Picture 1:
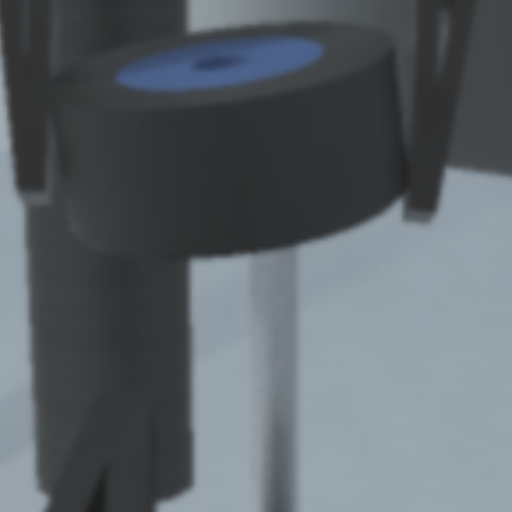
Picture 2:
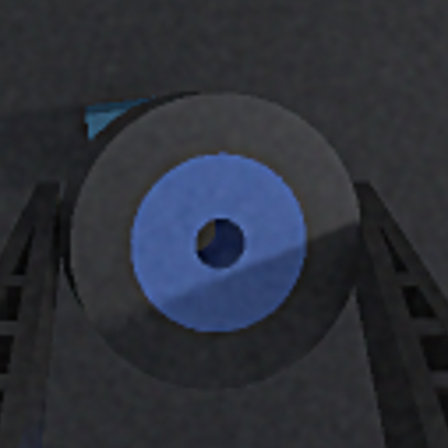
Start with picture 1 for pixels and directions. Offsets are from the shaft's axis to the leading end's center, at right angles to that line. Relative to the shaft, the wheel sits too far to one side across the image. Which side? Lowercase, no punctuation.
left

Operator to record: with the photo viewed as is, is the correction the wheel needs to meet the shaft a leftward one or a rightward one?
Rightward

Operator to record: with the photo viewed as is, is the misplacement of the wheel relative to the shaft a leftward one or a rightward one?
Leftward

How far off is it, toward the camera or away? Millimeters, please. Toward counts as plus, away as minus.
+13.7 mm

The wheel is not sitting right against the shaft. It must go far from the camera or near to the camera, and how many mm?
Far from the camera, by 13.7 mm.

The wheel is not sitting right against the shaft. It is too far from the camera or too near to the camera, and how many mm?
Too near to the camera, by 13.7 mm.

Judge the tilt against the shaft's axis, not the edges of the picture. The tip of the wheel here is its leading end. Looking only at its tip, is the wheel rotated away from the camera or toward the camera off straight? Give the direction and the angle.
Away from the camera, 5°

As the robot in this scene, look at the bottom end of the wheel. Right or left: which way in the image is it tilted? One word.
right
